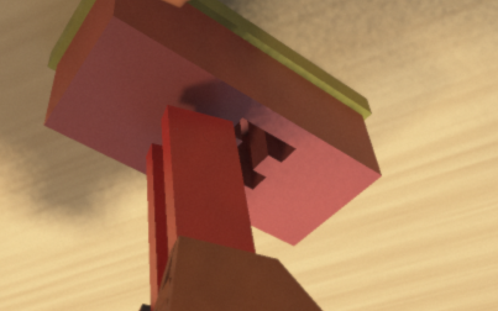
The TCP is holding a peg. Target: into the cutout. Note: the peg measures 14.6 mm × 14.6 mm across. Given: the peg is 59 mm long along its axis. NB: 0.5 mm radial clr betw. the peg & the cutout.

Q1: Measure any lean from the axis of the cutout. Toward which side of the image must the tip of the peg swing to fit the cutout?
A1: Right
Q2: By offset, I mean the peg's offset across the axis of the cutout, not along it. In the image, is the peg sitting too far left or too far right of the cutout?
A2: Left
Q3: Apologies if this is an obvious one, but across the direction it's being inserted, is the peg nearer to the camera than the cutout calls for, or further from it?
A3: nearer
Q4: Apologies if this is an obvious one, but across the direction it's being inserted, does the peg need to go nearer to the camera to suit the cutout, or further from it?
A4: further
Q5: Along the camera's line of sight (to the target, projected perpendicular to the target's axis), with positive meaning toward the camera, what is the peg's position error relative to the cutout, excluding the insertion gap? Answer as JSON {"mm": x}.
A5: {"mm": 9.8}
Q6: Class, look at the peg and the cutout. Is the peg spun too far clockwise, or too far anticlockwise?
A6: anticlockwise
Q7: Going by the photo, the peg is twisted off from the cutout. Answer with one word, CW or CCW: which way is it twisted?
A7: CCW
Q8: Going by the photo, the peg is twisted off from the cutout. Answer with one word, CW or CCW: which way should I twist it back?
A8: CW
